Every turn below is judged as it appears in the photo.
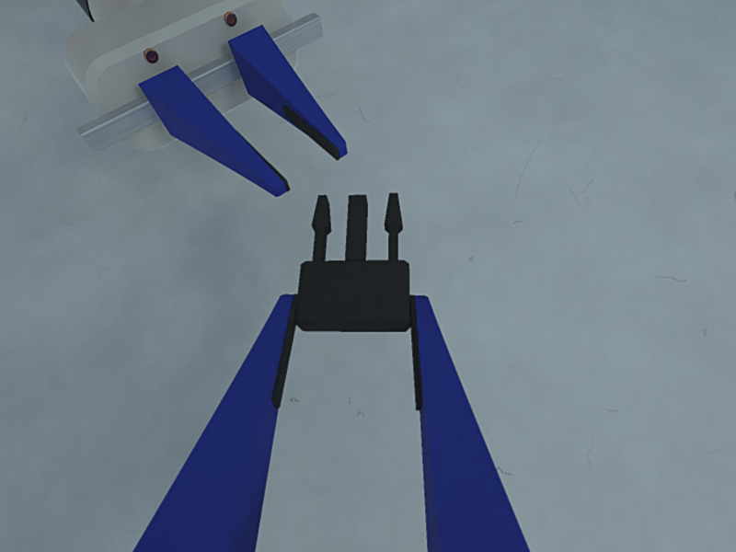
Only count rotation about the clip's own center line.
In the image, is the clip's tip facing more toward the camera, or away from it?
Away
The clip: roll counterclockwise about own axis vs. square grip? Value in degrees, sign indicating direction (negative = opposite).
4
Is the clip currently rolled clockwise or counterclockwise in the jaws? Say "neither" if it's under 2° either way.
Counterclockwise
